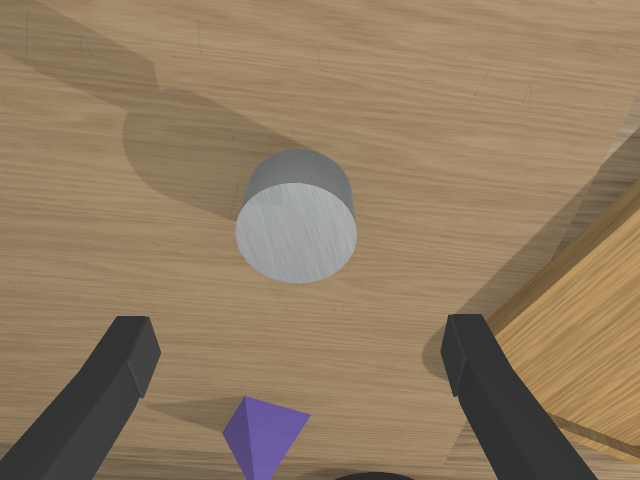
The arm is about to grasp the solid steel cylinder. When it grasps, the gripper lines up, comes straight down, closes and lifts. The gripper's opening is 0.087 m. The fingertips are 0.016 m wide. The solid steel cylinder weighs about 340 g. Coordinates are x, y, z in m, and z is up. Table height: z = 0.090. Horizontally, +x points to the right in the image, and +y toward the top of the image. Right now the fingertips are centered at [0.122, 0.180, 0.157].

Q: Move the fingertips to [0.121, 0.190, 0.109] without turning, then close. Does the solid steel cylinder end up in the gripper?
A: Yes.

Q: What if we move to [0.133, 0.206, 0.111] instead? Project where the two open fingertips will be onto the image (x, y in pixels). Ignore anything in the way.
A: [209, 187] and [453, 185]

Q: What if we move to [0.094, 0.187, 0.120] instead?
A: [104, 247] and [343, 245]

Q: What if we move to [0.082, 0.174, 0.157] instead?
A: [28, 348] and [308, 346]

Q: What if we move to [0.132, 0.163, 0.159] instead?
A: [196, 375] and [466, 374]

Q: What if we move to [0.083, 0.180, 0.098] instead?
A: [106, 227] and [315, 225]

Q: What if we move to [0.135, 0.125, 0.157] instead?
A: [220, 436] and [452, 435]
